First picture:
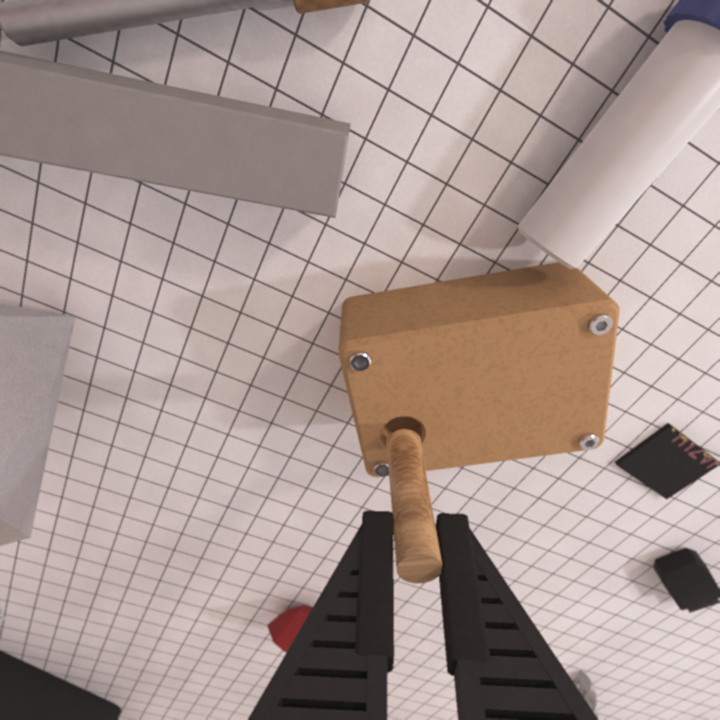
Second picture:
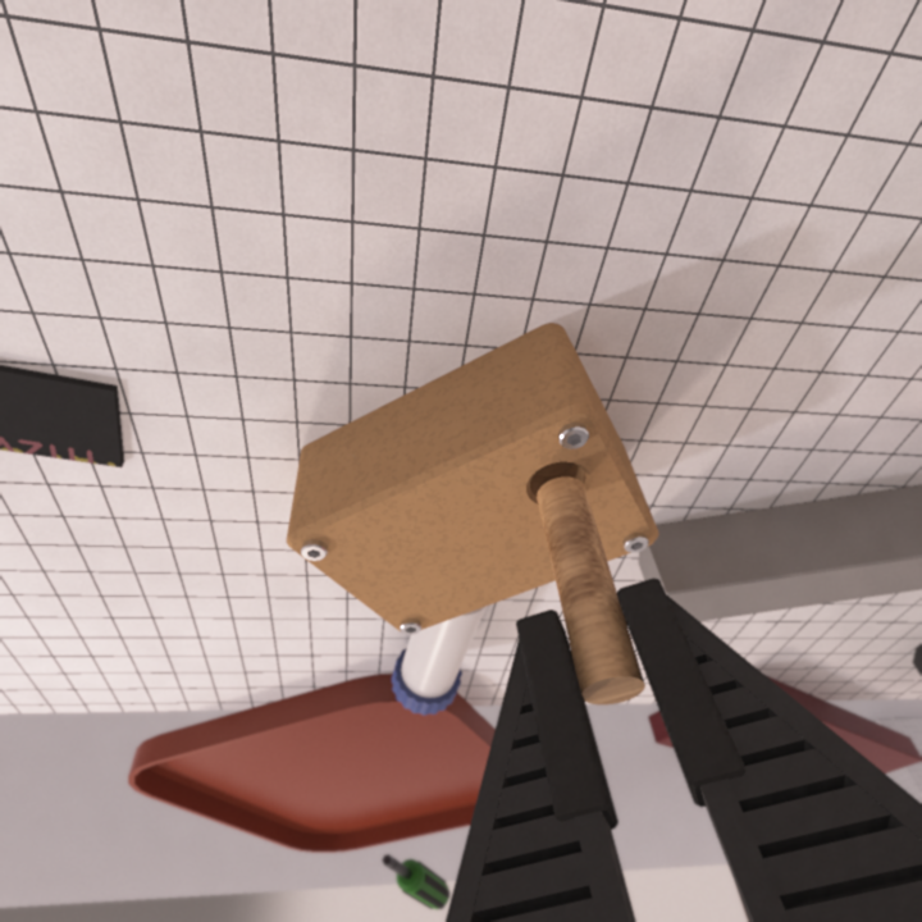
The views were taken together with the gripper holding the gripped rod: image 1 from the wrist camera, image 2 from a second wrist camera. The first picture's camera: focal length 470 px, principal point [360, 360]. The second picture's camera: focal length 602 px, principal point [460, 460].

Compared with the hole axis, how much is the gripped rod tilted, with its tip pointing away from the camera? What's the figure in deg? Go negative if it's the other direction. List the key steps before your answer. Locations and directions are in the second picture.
Tip at [561, 493]
30 mm back along its center line: [596, 629]
If it were straight, that would be at [596, 628]
The difference has a component of 1.3 px farther from the camera
At about 3.05 px/mm, that's 1.3 / 3.05 = 0.4 mm
Its back end leans asin(0.4 / 30) = 1° that way, so its tip points closer to the camera
Answer: -1
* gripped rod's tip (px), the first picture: [403, 442]
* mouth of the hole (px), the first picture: [402, 434]
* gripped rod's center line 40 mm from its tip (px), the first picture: [419, 567]
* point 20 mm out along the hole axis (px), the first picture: [409, 486]
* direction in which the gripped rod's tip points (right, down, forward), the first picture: [0.00, -0.51, 0.86]
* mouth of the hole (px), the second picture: [558, 485]
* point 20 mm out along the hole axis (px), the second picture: [580, 565]
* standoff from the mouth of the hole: 2.9 mm
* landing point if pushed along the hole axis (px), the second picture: [558, 483]
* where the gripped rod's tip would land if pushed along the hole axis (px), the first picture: [402, 435]
